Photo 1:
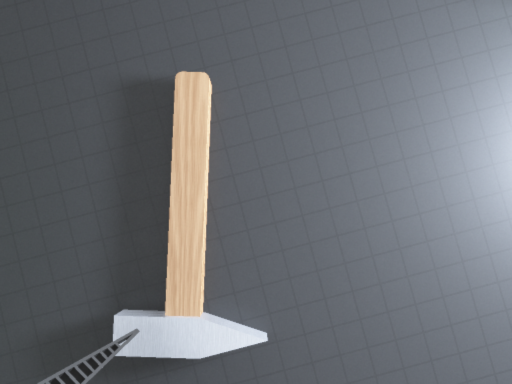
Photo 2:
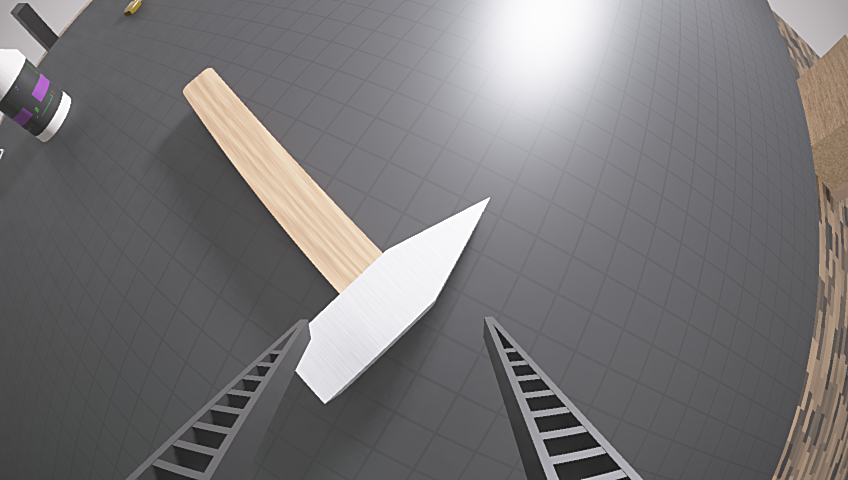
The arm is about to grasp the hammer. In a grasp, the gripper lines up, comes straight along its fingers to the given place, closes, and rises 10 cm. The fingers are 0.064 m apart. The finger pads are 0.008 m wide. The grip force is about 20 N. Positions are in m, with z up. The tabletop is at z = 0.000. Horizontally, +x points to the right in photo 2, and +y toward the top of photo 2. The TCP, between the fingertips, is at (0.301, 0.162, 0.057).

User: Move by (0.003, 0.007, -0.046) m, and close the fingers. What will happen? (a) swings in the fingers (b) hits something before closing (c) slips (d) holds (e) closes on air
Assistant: b
